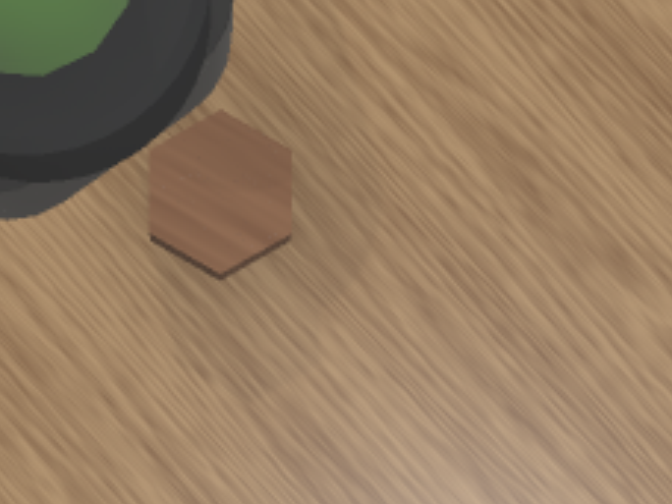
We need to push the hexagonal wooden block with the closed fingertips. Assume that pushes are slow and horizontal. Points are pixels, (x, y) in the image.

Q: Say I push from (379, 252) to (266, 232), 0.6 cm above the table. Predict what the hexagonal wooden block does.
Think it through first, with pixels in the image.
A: In the image, it goes mostly left.
The center of mass is at (220, 196).
The push's line passes below the center of mass.
Pushing left, below the center of mass, turns it clockwise.
Answer: It slides, and turns clockwise by about 15° (seen from above).
